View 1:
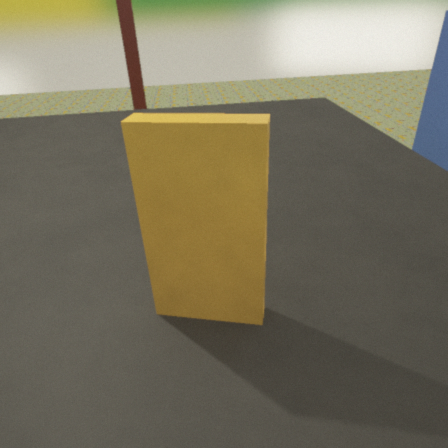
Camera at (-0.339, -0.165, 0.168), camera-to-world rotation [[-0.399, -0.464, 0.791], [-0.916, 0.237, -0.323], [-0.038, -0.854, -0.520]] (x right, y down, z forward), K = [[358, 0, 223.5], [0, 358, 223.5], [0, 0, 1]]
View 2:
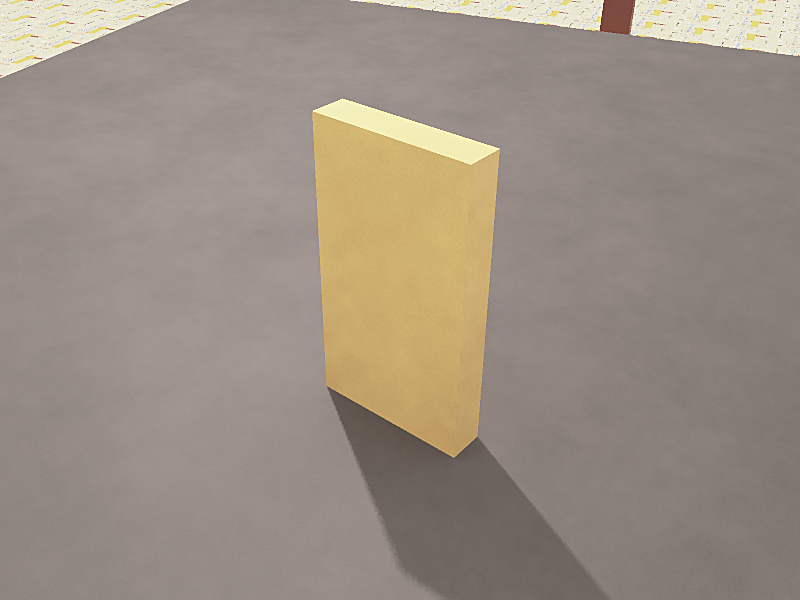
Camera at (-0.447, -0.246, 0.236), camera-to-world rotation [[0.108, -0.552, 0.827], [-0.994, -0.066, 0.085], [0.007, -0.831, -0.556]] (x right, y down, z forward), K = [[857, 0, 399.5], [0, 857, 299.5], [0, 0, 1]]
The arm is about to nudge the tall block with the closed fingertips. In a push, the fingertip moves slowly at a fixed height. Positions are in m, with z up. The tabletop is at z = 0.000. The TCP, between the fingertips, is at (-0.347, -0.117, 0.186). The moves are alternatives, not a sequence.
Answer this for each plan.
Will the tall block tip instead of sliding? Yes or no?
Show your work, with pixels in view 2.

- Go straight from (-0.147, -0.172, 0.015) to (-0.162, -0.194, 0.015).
Center of mass: (400, 284)
Path: (301, 330) to (345, 353)
The push is 0.015 m up, and the edge of the base is 0.034 m past the center of mass.
Tipping takes table friction over about 2.3, and most tables have less.
Answer: No

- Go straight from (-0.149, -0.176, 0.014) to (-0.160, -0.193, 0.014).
Center of mass: (400, 284)
Path: (310, 335) to (344, 352)
The push is 0.014 m up, and the edge of the base is 0.034 m past the center of mass.
Tipping takes table friction over about 2.4, and most tables have less.
Answer: No
